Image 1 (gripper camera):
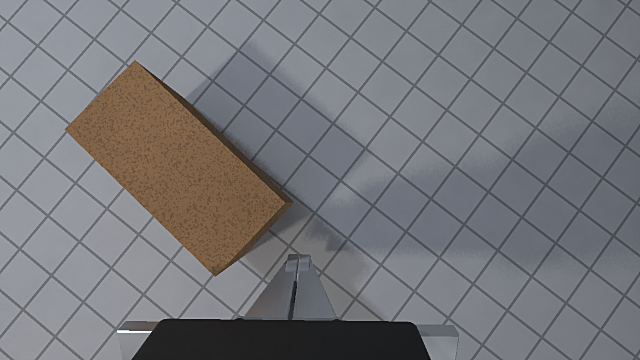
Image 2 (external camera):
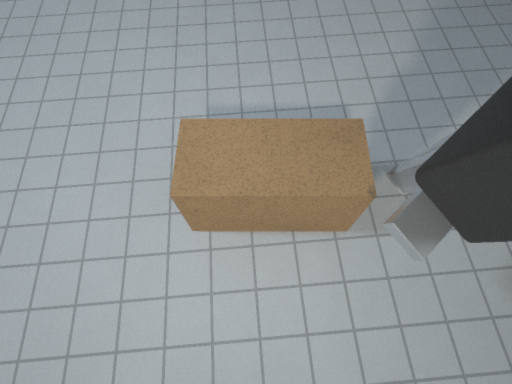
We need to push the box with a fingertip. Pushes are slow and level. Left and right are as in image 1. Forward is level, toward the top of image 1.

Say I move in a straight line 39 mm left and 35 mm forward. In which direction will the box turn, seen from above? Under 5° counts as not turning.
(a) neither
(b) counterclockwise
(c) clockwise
a

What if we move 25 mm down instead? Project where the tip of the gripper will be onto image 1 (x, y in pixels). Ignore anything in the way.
[301, 258]
